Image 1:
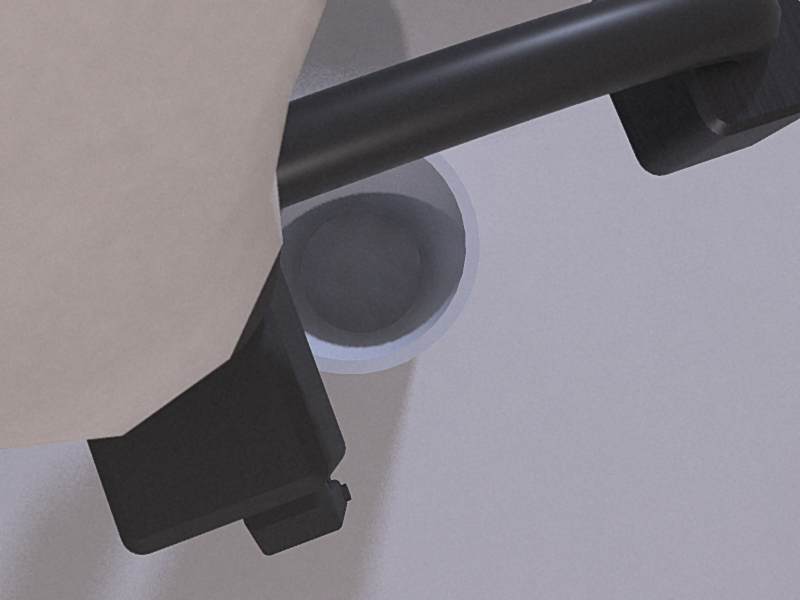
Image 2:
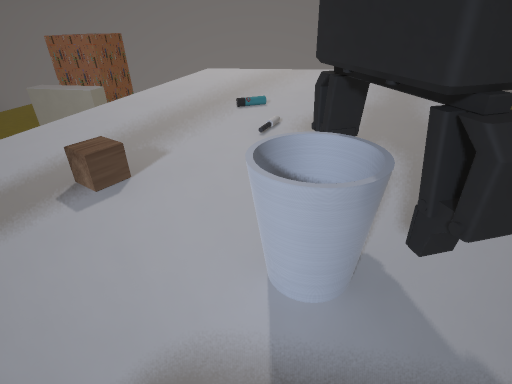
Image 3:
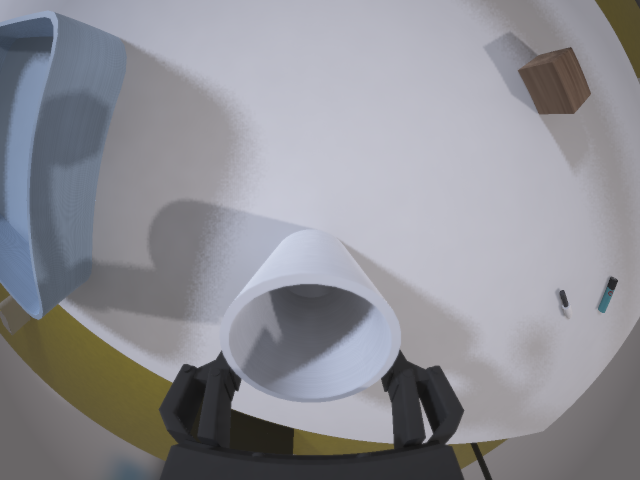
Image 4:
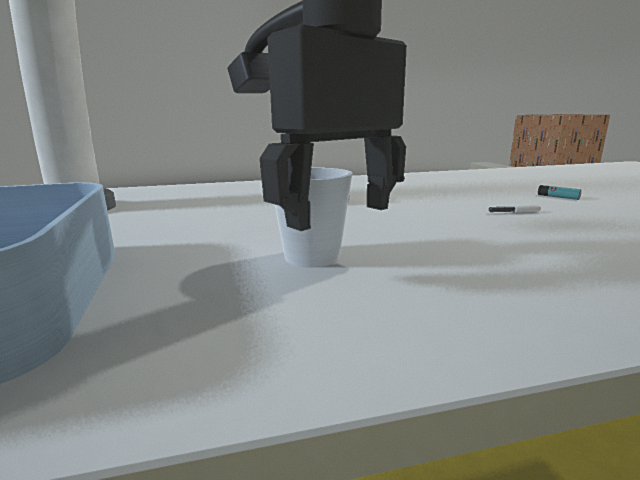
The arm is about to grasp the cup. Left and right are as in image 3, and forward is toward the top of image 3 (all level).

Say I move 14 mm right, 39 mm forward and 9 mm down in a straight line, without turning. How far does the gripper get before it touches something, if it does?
About 18 mm
